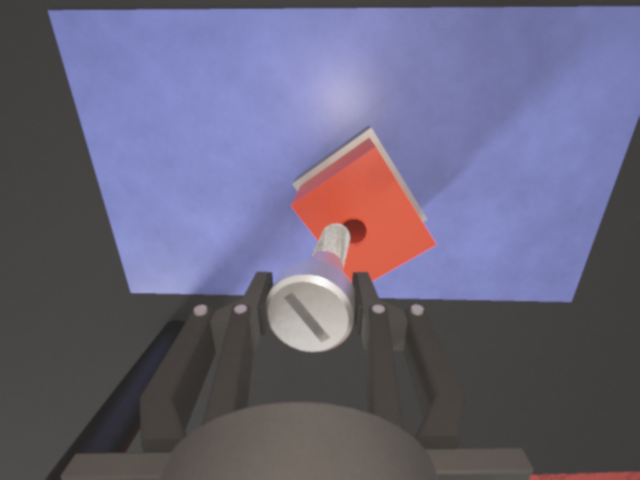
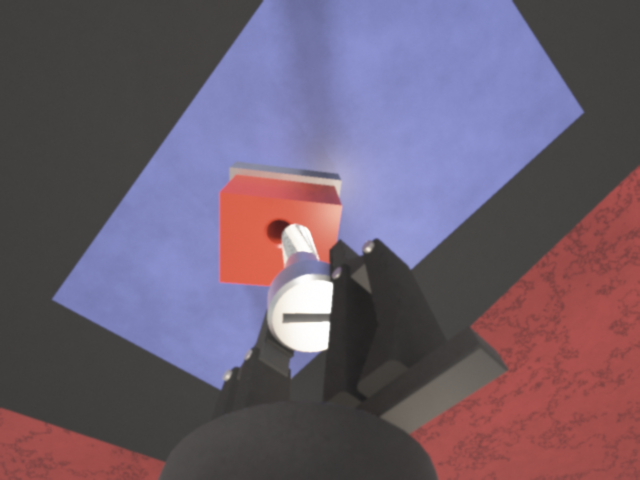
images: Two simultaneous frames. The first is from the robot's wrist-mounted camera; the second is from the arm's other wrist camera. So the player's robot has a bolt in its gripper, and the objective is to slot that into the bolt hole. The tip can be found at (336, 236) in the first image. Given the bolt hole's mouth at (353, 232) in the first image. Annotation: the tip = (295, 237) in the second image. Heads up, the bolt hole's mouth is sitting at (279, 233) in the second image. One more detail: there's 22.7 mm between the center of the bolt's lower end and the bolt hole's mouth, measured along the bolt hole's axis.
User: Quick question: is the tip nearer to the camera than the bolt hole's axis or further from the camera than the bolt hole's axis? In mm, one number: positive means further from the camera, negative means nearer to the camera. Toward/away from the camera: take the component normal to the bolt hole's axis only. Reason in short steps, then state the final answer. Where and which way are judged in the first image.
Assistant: The first image: tip at (336, 236), bolt hole at (353, 232)
The second image: tip at (295, 237), bolt hole at (279, 233)
Let g be the gap along the axis, d the offset away from the first image's camera, and s the offset to the right in the first image
s ≈ -12.8 mm
In the first image it looks 1.9 mm out along the axis: 0.37 g + 0.93 d + 0.06 s = 1.9
In the second image it looks 0.7 mm out along the axis: 0.38 g - 0.43 d + 0.82 s = 0.7
Solving: g = 22.6 mm, d = -6.1 mm
Answer: -6.1
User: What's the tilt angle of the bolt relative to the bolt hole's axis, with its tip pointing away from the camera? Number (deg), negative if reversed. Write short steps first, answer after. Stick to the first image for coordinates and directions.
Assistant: If it were straight, the bolt would be seen about 23° from end-on
It's seen about 21° from end-on
Its back end leans 23 - 21 = 2° nearer to the camera, so its tip points further from the camera
Answer: 2
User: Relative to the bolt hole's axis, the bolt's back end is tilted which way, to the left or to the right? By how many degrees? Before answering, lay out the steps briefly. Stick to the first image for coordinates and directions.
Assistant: Tip at (336, 236)
50 mm back along its center line: (325, 267)
If it were straight, that would be at (334, 270)
The difference has a component of 8.9 px to the left
At about 1.79 px/mm, that's 8.9 / 1.79 = 5.0 mm
Its back end leans asin(5.0 / 50) = 6° that way, so its tip points to the right
Answer: 6° left
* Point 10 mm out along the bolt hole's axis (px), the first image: (354, 237)
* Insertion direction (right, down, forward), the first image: [0.03, -0.41, 0.91]
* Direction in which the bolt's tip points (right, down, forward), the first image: [0.14, -0.37, 0.92]
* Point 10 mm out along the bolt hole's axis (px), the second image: (278, 238)
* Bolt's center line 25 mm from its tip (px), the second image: (298, 250)
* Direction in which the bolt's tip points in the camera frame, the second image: [-0.17, -0.36, 0.92]
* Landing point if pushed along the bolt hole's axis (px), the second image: (296, 225)
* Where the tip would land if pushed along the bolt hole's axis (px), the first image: (336, 225)
